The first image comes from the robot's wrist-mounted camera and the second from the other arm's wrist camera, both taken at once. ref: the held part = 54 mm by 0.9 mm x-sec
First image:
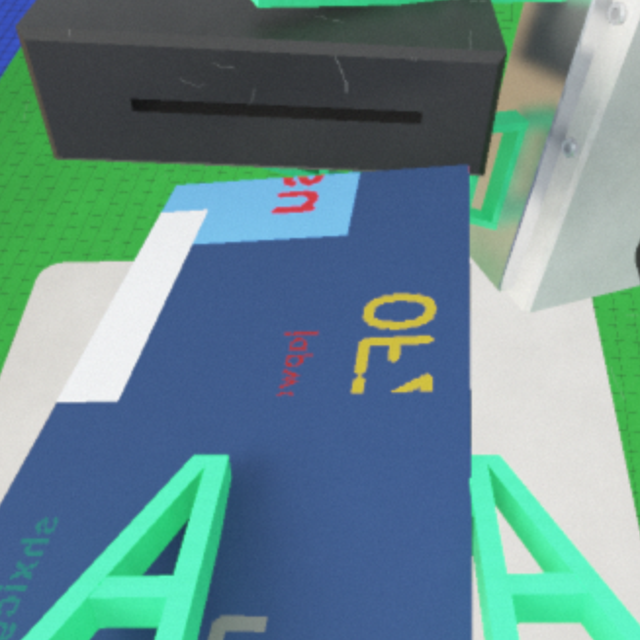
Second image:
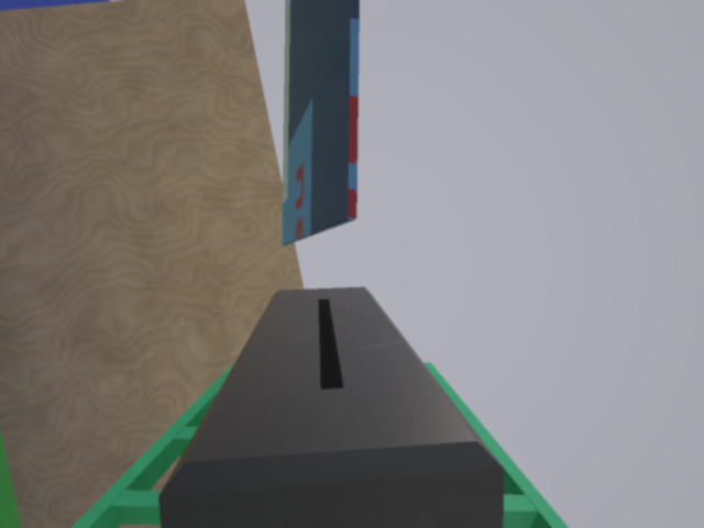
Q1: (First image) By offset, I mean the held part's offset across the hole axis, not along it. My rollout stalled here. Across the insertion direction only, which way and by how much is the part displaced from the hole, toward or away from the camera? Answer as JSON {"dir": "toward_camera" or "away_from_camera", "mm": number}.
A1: {"dir": "away_from_camera", "mm": 2}

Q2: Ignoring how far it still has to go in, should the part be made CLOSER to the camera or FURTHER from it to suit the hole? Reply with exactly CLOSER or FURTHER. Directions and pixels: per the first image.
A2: CLOSER

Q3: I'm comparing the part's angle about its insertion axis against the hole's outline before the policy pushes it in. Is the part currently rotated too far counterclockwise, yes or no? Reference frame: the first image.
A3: Yes.

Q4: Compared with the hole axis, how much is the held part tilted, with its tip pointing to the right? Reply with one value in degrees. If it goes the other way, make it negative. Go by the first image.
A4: 7

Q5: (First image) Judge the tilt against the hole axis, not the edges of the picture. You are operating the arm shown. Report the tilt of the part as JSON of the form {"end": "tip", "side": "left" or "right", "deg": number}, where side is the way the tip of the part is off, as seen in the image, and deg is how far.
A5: {"end": "tip", "side": "right", "deg": 7}

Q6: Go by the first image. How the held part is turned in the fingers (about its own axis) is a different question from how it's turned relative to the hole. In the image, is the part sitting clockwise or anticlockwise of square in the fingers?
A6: anticlockwise

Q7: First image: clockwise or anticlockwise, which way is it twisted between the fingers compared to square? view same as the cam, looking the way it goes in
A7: anticlockwise

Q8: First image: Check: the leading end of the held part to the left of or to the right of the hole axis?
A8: right

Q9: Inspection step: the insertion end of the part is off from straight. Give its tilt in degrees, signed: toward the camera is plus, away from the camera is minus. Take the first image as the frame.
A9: -2°

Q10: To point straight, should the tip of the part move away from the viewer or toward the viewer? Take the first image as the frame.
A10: toward
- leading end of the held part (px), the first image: [319, 176]
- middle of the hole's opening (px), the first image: [278, 111]
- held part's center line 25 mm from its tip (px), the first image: [295, 262]
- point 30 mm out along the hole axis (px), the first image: [263, 205]
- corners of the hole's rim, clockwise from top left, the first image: [130, 98], [422, 111], [421, 124], [132, 111]
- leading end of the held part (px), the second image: [304, 238]
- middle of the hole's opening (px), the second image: [326, 327]
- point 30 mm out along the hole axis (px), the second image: [320, 160]
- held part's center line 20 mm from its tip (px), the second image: [306, 111]
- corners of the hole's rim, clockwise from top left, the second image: [318, 299], [329, 298], [344, 388], [320, 389]
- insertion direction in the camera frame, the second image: [0.03, 0.99, 0.11]
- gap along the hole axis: 17 mm
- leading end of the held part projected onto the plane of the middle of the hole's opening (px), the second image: [308, 341]
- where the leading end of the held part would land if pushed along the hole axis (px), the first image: [323, 127]

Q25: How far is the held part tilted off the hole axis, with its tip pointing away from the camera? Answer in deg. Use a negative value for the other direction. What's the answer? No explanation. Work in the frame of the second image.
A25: -6

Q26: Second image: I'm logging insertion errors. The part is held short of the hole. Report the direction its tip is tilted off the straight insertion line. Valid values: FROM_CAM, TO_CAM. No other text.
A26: TO_CAM
